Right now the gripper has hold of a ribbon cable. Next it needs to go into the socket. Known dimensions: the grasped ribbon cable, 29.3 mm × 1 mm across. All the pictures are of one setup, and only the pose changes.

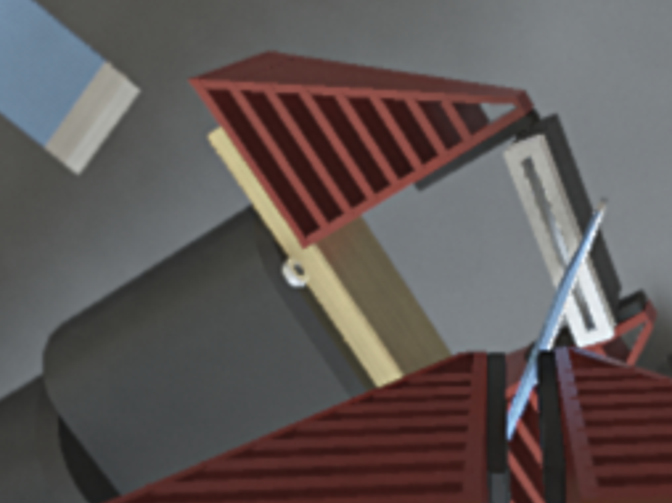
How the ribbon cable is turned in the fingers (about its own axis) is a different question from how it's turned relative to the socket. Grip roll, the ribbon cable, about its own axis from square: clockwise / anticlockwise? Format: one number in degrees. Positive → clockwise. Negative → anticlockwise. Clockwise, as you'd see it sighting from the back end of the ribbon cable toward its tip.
21.2

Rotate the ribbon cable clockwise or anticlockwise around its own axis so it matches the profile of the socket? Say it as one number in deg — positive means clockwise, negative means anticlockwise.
-40.4

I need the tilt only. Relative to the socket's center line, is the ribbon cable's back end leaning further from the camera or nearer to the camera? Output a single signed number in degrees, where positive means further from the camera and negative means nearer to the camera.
-2.8

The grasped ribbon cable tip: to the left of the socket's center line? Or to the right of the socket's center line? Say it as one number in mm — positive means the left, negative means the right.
-4

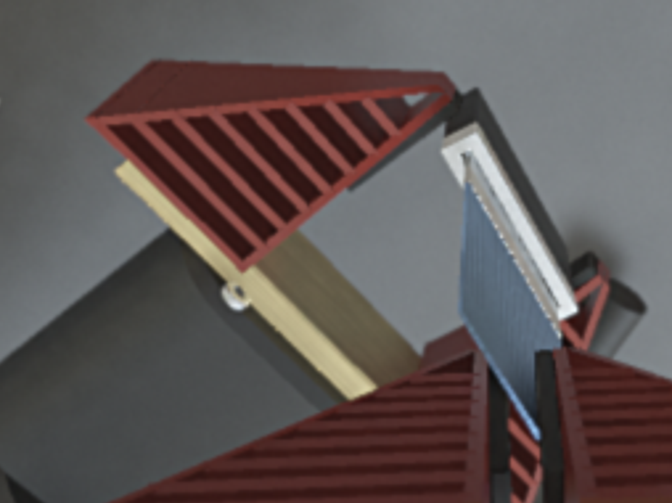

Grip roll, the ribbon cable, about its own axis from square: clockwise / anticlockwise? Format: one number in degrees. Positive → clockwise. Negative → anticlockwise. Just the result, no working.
-26.2

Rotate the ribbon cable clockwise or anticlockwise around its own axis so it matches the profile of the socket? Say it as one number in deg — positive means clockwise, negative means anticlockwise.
0.0

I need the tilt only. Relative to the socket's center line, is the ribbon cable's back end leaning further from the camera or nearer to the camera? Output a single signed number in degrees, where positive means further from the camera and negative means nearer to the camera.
0.1

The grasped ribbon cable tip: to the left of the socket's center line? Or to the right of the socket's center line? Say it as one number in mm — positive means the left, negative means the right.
0

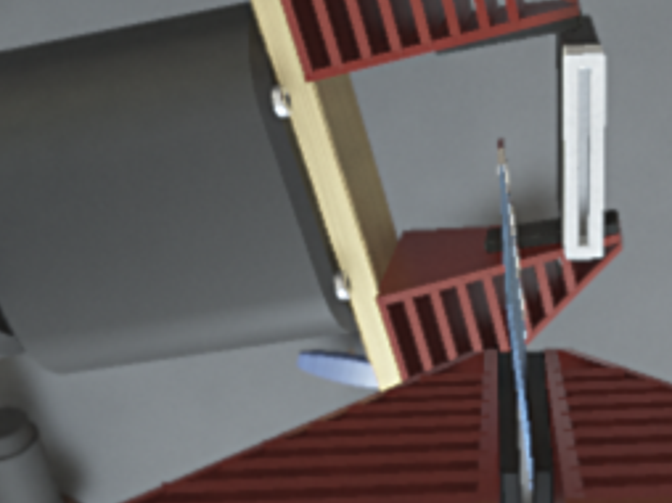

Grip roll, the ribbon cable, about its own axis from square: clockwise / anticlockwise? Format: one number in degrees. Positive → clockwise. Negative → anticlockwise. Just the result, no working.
-4.8

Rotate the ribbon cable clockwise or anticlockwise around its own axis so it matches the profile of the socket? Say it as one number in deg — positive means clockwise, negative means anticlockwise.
4.8

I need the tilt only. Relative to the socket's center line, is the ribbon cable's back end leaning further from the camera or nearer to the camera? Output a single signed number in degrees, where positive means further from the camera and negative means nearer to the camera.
1.3

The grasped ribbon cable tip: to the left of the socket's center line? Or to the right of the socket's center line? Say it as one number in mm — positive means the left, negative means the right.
13

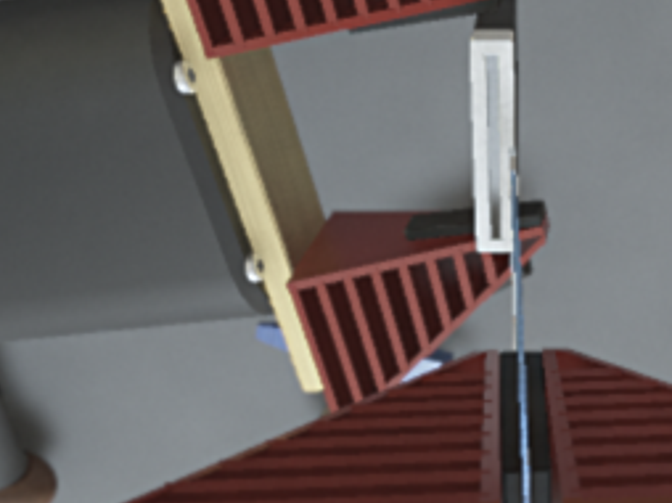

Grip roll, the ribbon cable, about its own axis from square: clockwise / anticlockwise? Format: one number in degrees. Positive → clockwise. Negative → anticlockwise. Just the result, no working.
0.0

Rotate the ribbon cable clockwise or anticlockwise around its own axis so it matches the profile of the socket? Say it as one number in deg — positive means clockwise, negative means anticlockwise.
0.9

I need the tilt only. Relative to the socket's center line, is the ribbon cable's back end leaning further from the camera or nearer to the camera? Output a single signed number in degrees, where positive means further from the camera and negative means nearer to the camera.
-3.6

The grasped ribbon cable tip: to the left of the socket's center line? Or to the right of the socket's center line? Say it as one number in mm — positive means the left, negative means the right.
-4

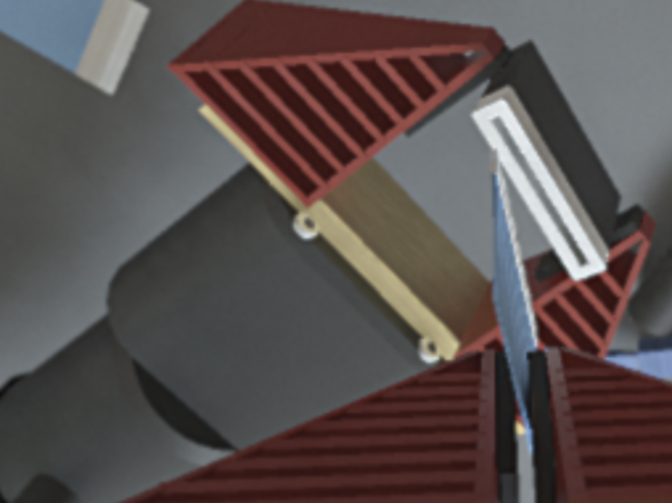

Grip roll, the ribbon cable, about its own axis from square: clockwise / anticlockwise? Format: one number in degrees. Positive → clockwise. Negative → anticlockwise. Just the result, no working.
-10.0

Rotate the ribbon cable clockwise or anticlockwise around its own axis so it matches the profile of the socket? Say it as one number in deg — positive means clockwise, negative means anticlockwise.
-18.3

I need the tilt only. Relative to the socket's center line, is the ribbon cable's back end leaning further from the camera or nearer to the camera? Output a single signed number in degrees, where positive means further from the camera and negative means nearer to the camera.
-11.9

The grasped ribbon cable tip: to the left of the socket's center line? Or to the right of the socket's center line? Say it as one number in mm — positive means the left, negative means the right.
2

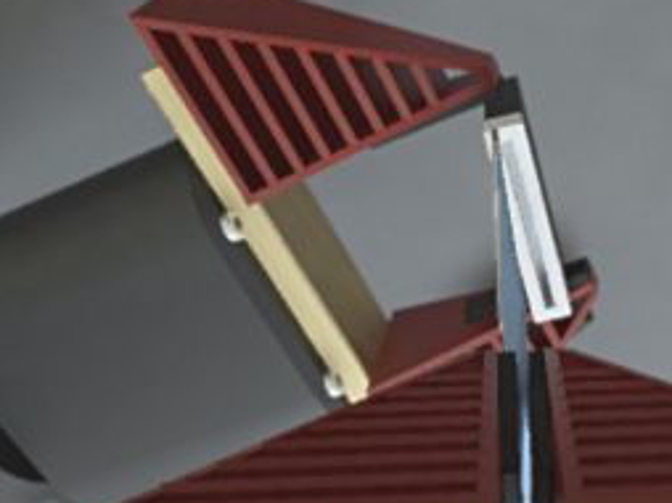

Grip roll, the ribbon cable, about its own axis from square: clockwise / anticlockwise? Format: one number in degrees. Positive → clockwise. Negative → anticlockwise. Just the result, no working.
0.4

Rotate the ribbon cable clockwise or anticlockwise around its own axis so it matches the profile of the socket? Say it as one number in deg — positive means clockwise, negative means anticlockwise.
-12.6

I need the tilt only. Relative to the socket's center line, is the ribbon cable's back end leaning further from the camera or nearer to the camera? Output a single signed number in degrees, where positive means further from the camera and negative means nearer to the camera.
3.7

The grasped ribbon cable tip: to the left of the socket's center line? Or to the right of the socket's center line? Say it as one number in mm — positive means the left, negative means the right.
5

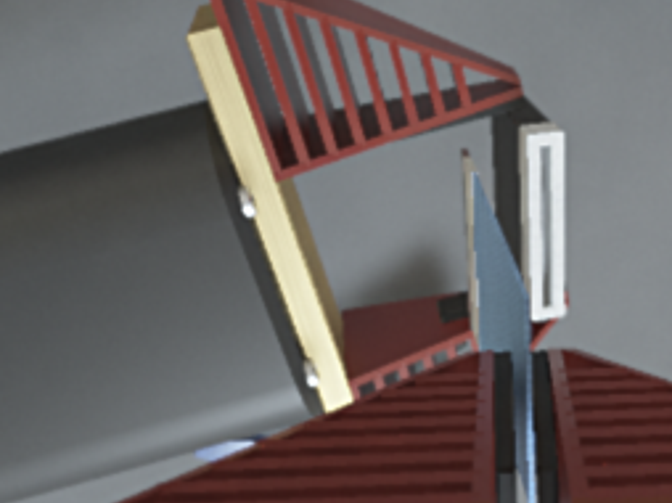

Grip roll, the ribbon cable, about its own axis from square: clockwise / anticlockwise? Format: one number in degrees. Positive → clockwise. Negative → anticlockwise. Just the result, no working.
0.1

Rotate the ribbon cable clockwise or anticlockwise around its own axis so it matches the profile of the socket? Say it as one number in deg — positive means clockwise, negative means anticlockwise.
0.0

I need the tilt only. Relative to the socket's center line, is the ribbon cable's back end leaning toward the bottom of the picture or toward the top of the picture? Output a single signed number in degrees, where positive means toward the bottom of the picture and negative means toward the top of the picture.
0.6

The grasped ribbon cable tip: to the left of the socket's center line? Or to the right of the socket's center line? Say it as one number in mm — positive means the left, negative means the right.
16

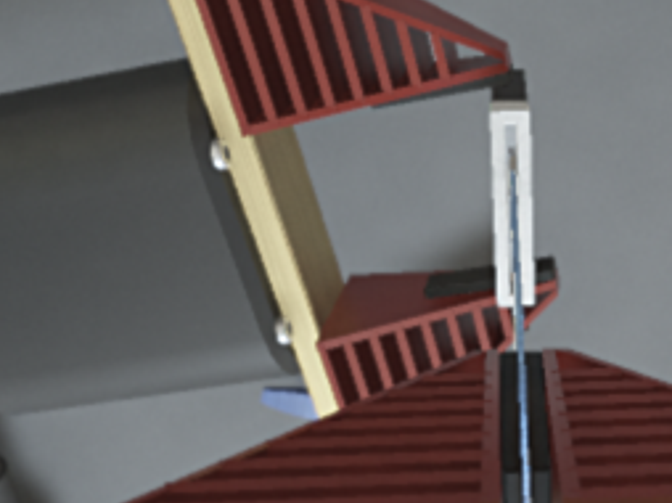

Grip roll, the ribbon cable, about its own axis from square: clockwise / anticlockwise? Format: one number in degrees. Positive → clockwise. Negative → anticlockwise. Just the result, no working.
0.0

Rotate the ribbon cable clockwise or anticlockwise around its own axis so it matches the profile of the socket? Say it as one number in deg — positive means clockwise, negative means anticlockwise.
0.0

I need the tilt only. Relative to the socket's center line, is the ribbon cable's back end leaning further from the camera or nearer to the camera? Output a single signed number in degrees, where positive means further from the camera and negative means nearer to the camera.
0.0

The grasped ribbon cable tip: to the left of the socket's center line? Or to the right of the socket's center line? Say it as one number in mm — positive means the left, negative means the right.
0
